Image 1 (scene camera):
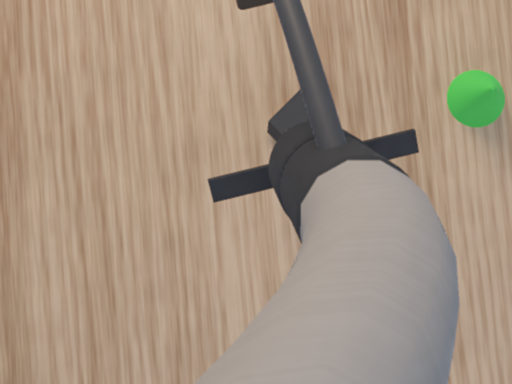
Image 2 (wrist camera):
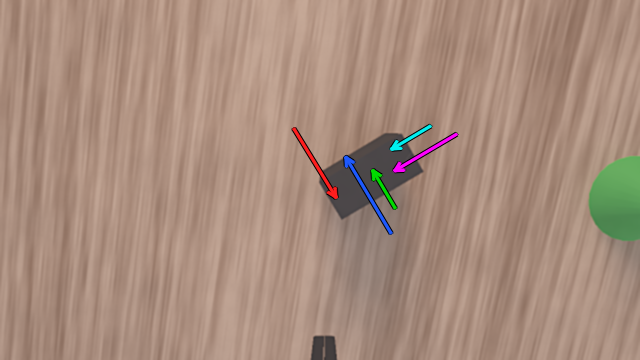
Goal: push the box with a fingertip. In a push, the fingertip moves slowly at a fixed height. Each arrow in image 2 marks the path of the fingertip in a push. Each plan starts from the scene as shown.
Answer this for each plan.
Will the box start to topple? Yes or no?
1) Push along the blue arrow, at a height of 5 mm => No
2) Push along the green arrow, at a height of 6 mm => No
